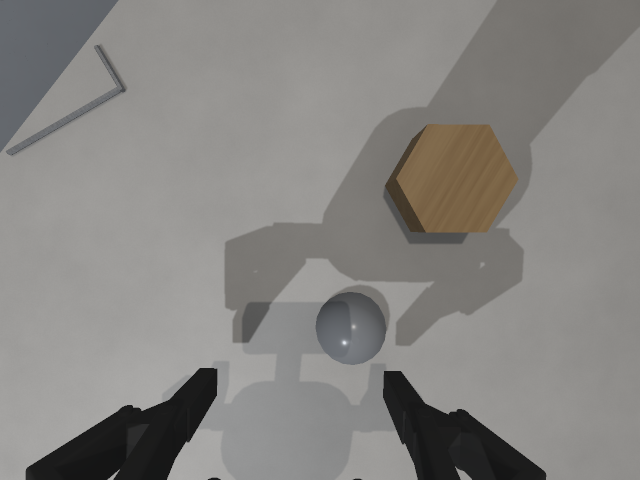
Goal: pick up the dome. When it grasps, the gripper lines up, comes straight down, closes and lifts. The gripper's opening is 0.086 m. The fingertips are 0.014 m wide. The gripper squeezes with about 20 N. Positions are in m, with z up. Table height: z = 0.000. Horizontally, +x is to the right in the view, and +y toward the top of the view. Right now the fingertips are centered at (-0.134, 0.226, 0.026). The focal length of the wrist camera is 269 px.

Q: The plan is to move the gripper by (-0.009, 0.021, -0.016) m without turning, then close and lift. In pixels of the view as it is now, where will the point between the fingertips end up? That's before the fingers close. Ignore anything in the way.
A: (286, 332)

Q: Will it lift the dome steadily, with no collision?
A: No
